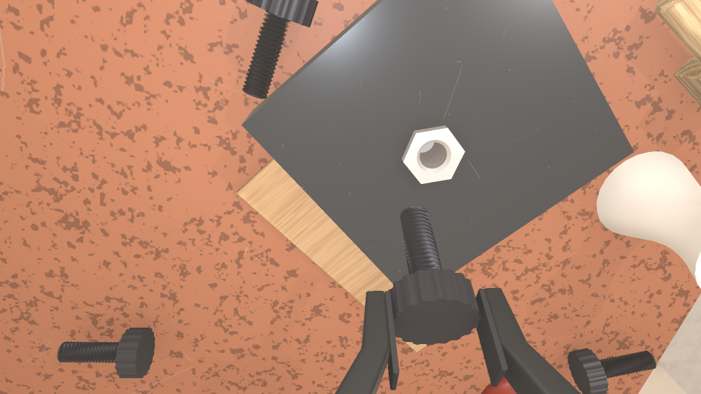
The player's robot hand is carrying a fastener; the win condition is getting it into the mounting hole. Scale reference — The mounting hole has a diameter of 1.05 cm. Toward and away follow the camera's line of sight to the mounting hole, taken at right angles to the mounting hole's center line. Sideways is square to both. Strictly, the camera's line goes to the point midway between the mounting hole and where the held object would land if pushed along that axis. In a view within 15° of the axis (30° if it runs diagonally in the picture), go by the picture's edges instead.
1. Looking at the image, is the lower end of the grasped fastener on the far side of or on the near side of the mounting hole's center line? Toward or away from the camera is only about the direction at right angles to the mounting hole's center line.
Far side

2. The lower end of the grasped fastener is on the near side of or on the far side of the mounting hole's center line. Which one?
Far side

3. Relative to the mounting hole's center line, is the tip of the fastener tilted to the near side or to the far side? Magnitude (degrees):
Near side, 17 deg

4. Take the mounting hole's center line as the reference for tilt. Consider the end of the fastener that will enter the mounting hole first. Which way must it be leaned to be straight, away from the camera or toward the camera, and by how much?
Away from the camera, 17°

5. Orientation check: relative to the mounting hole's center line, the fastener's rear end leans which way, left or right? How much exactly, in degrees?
Left, 11 deg

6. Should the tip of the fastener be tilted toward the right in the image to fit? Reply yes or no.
no
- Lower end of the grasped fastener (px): [414, 215]
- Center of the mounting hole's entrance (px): [434, 156]
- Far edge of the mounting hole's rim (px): [440, 167]
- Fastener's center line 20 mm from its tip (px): [423, 263]
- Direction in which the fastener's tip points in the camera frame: [-0.03, -0.69, 0.72]
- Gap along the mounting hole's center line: 25.0 mm
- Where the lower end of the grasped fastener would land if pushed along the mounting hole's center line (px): [402, 186]
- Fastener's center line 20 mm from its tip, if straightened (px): [427, 245]
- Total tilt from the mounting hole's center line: 20 deg
